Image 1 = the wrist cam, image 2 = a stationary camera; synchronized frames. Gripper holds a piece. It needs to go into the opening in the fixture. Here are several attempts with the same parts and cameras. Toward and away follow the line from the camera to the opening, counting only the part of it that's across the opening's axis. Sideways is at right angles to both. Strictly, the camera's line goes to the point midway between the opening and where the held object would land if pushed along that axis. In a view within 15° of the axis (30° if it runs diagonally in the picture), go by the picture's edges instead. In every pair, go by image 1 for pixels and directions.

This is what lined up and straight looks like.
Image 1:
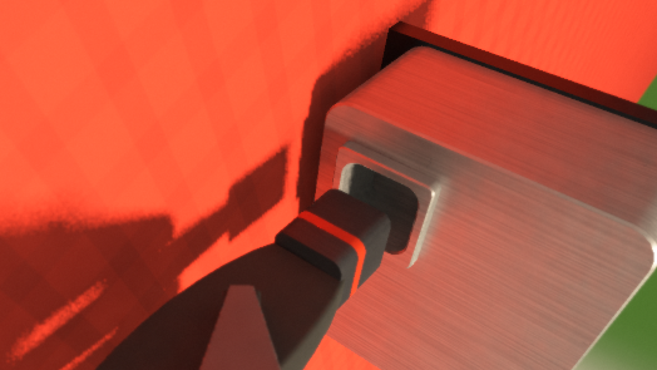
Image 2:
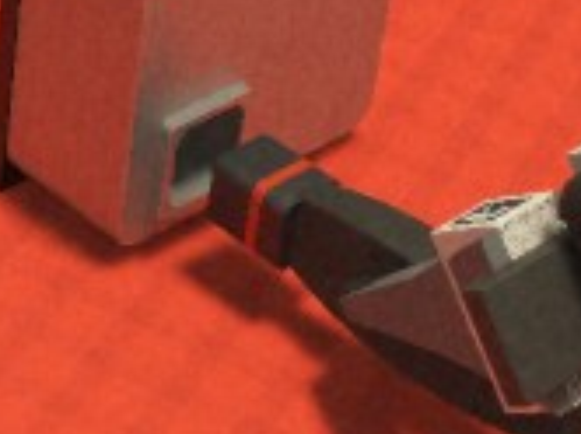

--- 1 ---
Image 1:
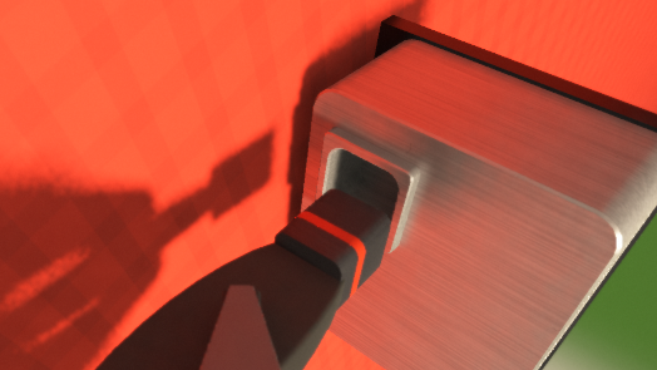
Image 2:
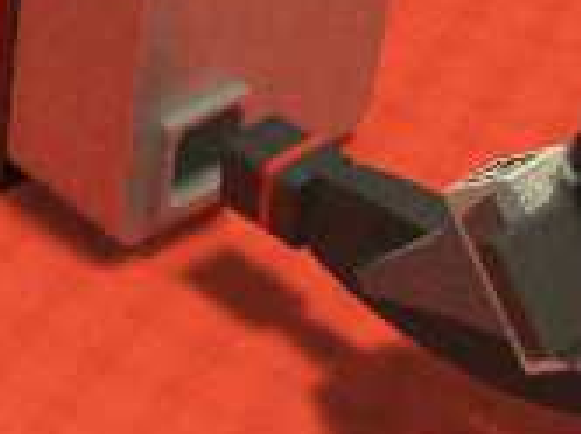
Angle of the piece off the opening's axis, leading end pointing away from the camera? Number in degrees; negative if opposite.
1

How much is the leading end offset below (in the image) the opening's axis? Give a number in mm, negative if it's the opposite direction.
6.1

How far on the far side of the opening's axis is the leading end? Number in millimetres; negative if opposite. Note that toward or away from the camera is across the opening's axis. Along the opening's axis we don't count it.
-4.4

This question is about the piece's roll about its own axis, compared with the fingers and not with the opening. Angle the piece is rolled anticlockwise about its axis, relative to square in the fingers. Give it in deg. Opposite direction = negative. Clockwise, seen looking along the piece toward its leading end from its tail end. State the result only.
0

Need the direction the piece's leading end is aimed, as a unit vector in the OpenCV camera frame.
[0.65, -0.59, 0.48]
